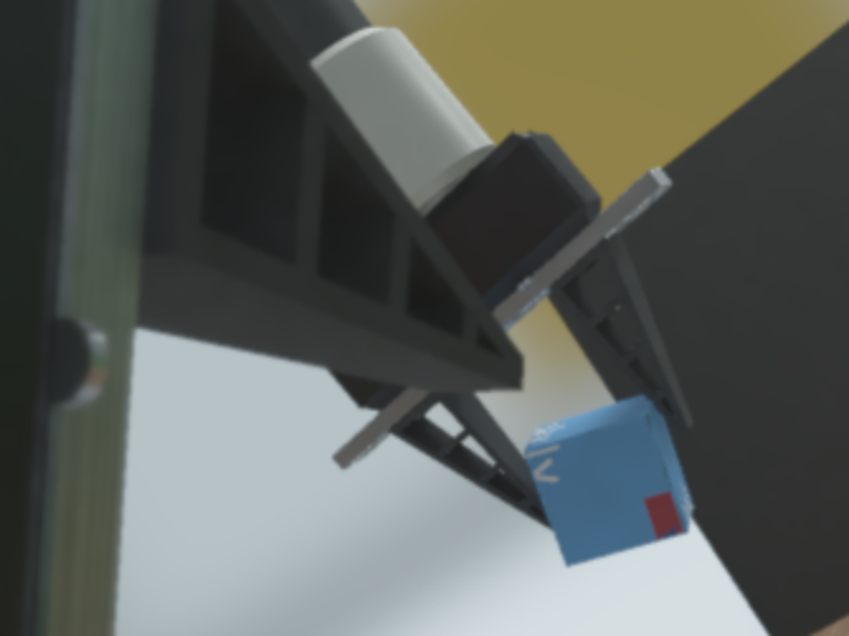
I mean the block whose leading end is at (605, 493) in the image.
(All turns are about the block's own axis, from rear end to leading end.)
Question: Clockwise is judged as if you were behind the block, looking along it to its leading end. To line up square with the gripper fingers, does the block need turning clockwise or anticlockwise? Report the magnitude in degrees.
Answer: clockwise, 22°
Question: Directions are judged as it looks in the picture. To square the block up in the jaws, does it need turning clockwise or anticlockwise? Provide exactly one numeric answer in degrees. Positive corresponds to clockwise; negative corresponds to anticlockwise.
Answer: -22
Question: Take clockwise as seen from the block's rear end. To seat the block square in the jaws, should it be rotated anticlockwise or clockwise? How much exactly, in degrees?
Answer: clockwise, 22°
